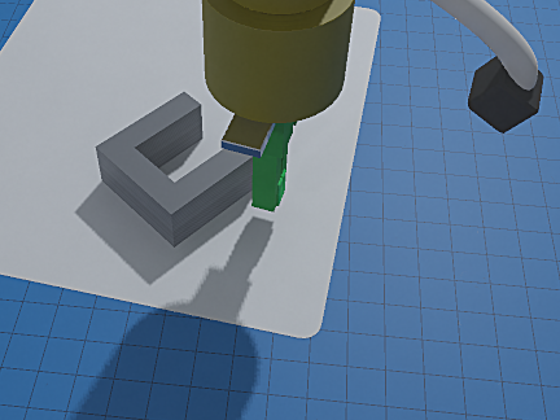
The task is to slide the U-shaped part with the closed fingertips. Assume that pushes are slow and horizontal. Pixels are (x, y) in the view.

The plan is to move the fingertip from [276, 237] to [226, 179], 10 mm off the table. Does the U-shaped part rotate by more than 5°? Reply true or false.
true
